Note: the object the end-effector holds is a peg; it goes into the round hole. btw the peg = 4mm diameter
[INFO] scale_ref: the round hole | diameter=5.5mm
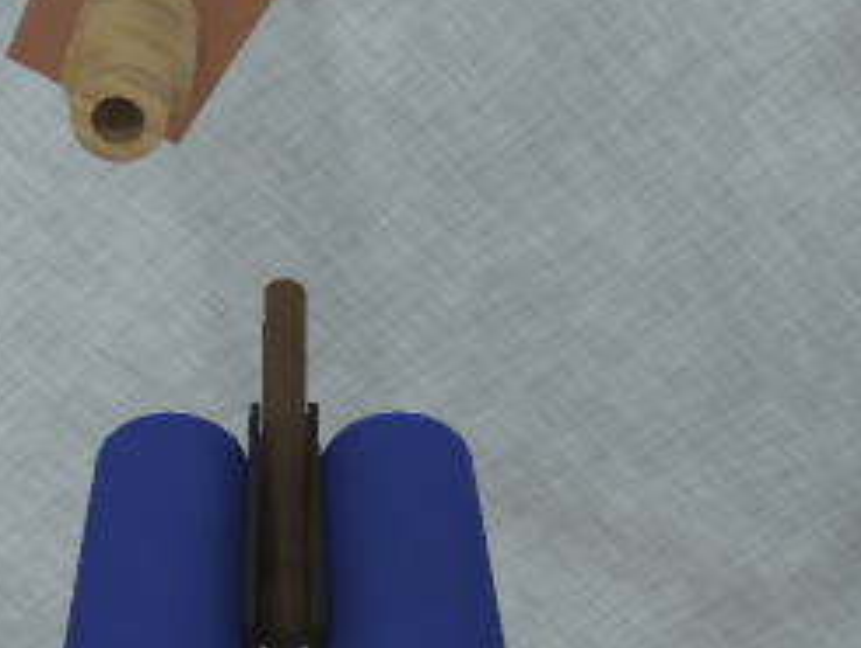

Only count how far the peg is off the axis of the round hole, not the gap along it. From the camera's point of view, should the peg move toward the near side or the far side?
Toward the near side.

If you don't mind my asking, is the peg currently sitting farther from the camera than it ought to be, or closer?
farther

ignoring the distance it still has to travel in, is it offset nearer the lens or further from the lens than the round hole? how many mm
further from the lens, 10 mm

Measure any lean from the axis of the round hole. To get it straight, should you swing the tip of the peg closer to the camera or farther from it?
farther

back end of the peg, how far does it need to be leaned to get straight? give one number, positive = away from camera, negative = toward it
-16°

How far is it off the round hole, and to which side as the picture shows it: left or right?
18 mm to the right

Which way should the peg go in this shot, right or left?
It should go left.

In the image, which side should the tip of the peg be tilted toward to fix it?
Right
